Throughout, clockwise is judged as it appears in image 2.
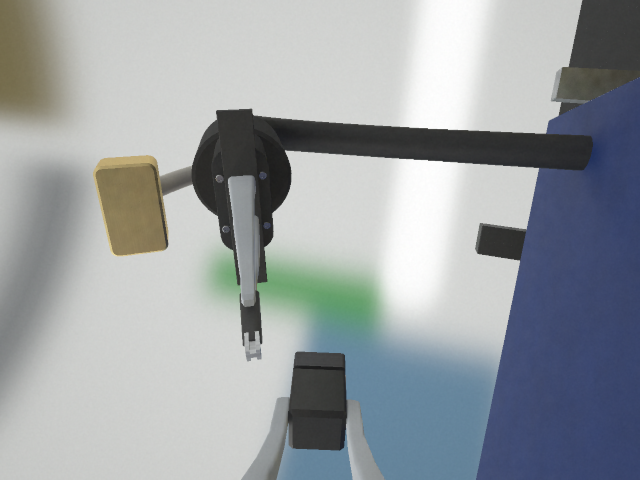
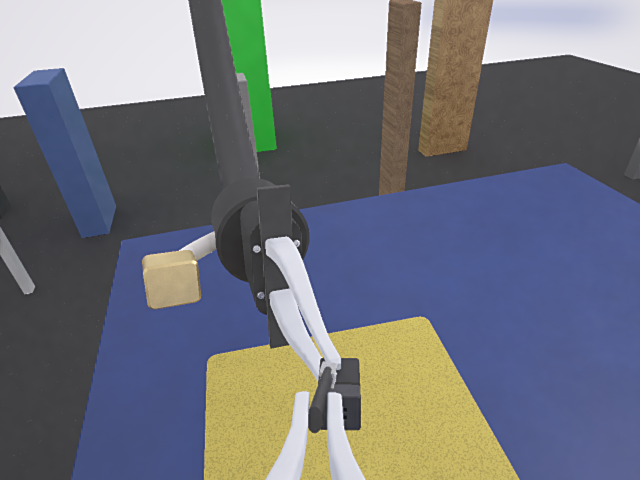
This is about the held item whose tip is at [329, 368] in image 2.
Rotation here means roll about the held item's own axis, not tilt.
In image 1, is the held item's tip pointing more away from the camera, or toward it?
Toward

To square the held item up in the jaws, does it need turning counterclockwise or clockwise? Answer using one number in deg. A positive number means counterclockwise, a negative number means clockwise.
1.1
